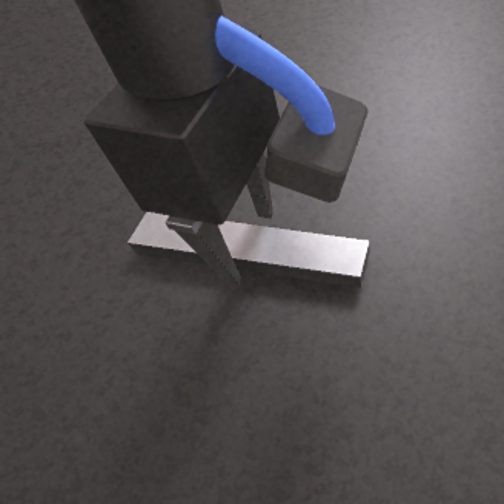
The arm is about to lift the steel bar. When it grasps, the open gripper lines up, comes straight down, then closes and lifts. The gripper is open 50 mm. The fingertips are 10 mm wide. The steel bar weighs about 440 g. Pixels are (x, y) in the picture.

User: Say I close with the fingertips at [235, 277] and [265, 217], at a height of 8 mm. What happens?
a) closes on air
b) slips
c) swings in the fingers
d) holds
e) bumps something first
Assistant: d
